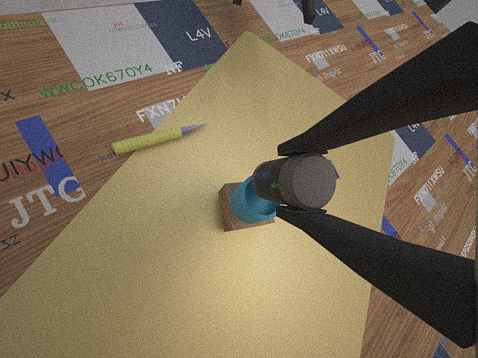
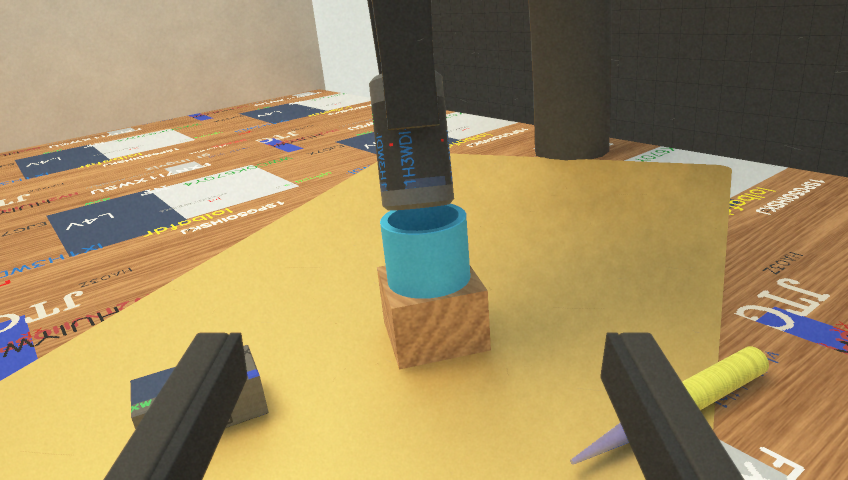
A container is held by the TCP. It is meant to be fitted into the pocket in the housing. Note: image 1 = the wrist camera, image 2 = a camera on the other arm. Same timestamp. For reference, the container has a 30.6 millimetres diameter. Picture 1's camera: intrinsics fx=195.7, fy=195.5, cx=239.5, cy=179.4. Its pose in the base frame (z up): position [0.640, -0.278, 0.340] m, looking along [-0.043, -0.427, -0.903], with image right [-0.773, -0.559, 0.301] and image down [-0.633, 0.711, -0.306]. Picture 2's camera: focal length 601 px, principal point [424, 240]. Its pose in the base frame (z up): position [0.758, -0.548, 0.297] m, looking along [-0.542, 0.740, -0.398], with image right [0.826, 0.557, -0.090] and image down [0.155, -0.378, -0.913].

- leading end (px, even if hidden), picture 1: [269, 180]
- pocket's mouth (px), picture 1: [263, 195]
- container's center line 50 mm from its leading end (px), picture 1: [309, 181]
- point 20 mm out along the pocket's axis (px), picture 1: [275, 189]
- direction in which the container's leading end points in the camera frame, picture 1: [-0.29, -0.01, 0.96]
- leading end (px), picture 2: [418, 207]
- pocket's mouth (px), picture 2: [423, 216]
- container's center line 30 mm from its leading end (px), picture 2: [411, 135]
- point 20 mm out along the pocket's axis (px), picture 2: [418, 173]
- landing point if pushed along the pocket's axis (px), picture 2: [420, 225]
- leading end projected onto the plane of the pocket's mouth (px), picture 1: [264, 183]
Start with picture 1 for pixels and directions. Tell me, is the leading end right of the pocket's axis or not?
yes
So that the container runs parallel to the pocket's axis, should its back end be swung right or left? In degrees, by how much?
0°
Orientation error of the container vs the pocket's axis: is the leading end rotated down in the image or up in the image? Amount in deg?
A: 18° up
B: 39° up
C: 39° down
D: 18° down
A
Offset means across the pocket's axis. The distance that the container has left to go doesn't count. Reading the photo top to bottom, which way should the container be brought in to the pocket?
Toward the bottom
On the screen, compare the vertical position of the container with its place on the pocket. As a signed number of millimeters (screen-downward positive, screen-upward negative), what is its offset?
-10 mm
